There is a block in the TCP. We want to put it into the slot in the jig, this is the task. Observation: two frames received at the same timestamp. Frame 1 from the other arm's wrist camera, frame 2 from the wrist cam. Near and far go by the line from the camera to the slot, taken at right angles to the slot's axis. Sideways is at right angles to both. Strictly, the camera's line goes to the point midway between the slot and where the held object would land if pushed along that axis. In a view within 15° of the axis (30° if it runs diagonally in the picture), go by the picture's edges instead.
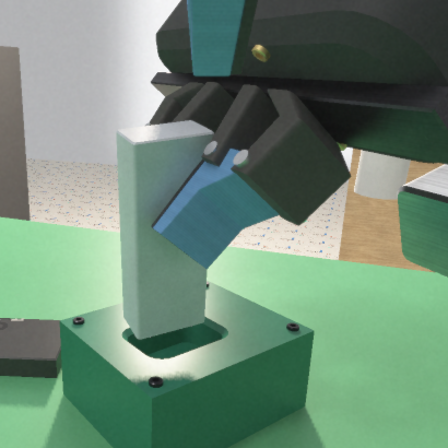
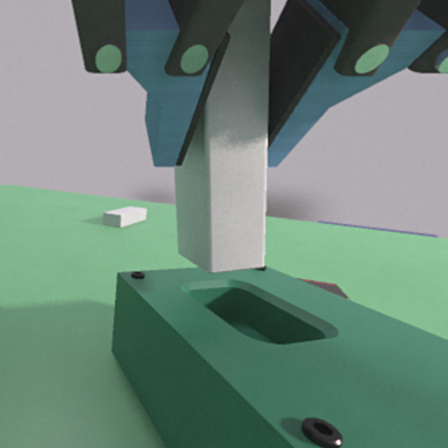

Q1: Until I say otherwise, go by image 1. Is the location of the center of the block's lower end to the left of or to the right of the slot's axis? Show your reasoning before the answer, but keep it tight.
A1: Tip at [163, 319], slot at [175, 333]
Gap along the axis ≈ 10.5 mm
Pushed straight in, it lands at [163, 346]
Its miss has a component of 11.9 px to the left
Scale that way ≈ 2.78 px/mm
Offset = 11.9 / 2.78 = 4.3 mm
Answer: Left

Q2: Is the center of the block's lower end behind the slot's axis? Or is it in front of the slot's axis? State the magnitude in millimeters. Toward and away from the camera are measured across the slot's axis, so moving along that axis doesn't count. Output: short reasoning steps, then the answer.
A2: Image 1: tip at [163, 319], slot at [175, 333]
Image 2: tip at [215, 259], slot at [248, 304]
Let g be the gap along the axis, d the offset away from image 1's camera, and s the offset to the right in image 1
s ≈ -4.3 mm
In image 1 it looks 4.3 mm out along the axis: 0.88 g + 0.47 d + 0.01 s = 4.3
In image 2 it looks -10.8 mm across the axis (right is positive): 0.99 d + 0.13 s = -10.8
Solving: g = 10.5 mm, d = -10.3 mm
Answer: In front, 10.3 mm

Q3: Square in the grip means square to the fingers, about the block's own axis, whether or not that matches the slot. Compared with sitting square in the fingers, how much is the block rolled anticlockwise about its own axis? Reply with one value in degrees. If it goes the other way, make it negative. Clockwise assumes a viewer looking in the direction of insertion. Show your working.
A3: Across its tip, its midline runs from [131, 328] to [194, 311]
Square in the fingers, that would run from [131, 328] to [194, 311]
So it's rolled about 0°
Answer: 0

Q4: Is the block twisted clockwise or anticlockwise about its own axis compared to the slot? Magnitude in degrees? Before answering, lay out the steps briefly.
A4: Across its tip, its midline runs from [131, 328] to [194, 311]
Matched to the slot, that would run from [135, 332] to [190, 307]
So it's rolled about 13° clockwise
Answer: Clockwise, 13°

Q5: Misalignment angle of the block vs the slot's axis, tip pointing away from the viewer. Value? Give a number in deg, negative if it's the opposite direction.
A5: 10

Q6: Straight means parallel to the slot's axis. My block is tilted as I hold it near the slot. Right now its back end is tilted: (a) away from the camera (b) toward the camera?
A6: b
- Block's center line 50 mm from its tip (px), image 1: [164, 184]
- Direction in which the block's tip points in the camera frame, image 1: [0.02, 0.88, 0.47]
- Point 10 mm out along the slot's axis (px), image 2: [256, 271]
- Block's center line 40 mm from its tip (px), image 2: [213, 114]
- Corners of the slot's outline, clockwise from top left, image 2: [181, 285], [239, 280], [338, 331], [261, 341]
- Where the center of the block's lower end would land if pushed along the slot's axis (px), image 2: [209, 291]
